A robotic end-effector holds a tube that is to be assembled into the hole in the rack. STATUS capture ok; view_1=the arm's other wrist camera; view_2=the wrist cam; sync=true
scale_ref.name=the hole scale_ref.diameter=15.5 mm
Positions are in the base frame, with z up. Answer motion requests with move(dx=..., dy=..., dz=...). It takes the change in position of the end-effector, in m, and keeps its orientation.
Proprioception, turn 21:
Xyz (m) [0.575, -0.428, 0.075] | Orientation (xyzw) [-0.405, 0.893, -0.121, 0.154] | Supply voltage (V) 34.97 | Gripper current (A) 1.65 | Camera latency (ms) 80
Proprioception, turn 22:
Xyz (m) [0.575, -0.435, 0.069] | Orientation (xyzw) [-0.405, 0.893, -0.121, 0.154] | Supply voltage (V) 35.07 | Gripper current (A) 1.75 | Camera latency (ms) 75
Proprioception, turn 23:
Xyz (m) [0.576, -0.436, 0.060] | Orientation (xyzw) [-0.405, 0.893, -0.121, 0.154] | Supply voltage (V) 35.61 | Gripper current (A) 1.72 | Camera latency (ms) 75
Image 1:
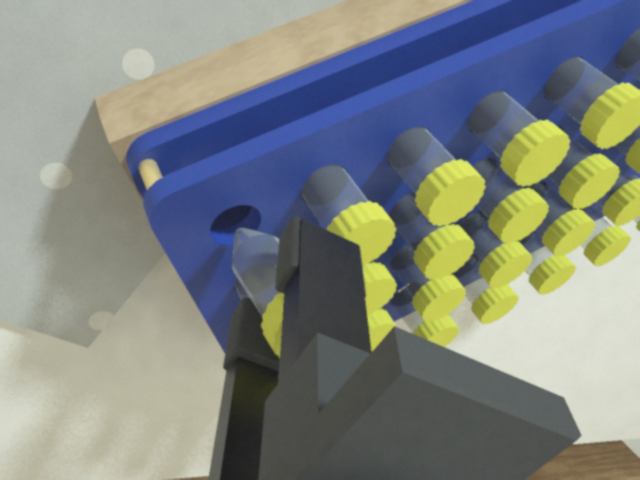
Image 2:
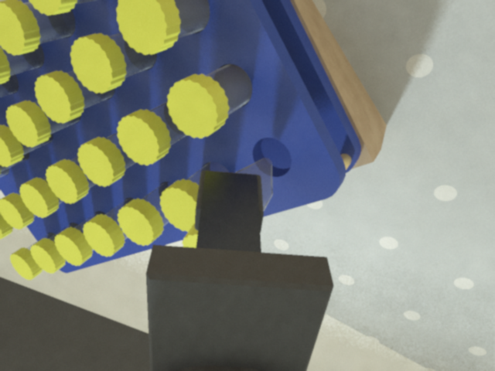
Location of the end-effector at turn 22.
[0.575, -0.435, 0.069]
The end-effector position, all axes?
[0.576, -0.436, 0.060]
